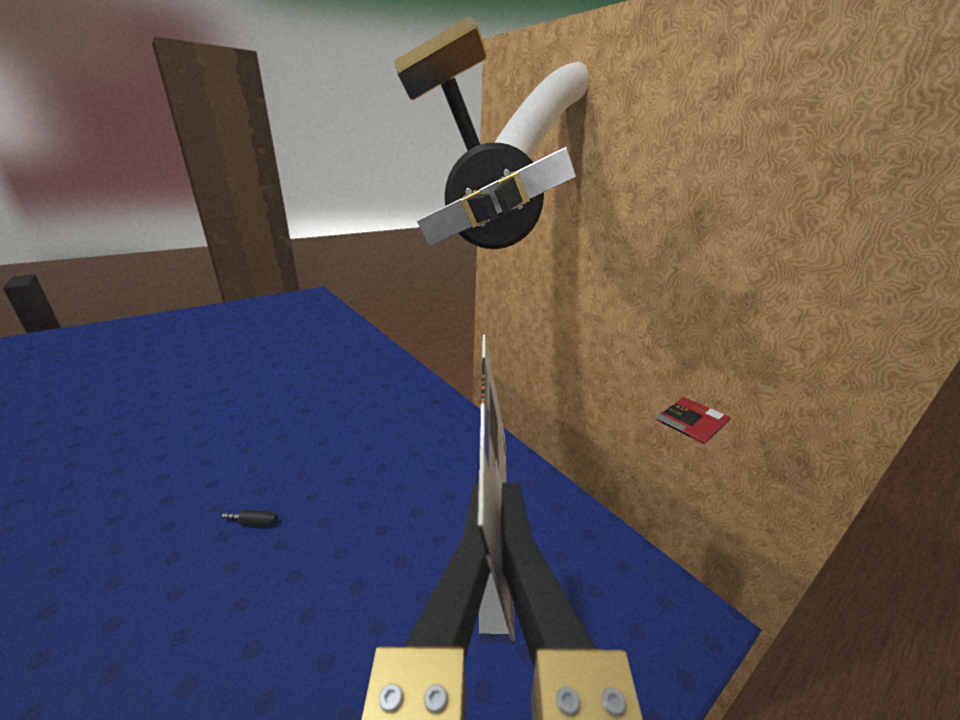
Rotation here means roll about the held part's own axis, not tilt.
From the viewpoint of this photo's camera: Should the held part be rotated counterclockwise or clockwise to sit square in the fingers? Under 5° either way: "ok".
Clockwise
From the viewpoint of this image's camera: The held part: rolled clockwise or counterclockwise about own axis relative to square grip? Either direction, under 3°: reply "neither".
Counterclockwise
